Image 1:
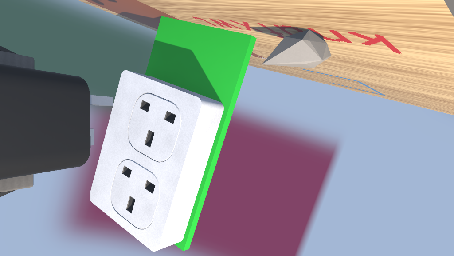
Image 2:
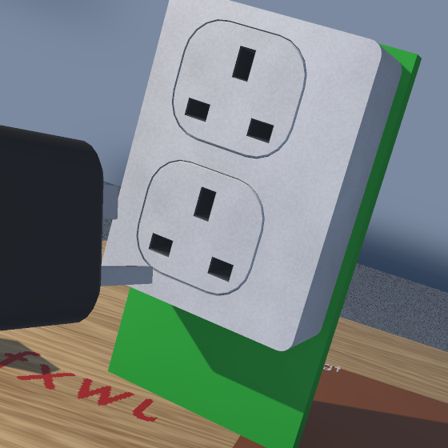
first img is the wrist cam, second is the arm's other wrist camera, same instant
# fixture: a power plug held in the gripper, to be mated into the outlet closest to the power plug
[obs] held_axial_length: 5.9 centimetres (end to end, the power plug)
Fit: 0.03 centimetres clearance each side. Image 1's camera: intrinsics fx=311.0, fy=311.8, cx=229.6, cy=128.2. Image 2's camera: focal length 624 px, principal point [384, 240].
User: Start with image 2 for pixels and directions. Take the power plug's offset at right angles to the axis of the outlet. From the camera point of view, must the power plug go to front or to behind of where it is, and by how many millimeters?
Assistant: To behind, 2 mm
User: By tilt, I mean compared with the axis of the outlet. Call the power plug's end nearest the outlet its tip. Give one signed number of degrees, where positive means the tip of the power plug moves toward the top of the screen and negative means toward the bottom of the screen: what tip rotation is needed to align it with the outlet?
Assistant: 4
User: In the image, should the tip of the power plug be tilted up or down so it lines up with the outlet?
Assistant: up
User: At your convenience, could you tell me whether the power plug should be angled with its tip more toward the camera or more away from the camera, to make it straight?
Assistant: Away
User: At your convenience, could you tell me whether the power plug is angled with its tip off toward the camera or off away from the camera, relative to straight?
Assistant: Toward
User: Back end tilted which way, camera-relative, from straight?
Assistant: Away from the camera.
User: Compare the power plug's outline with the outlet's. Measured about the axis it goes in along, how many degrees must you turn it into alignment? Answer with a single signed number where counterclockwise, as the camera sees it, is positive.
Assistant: -19 degrees
